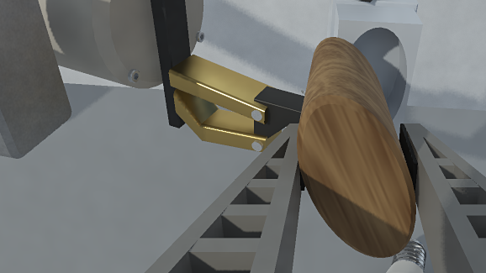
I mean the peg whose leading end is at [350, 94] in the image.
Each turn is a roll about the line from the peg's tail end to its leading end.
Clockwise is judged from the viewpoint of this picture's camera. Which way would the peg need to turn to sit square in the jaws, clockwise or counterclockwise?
Clockwise

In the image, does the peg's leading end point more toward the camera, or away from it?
Away
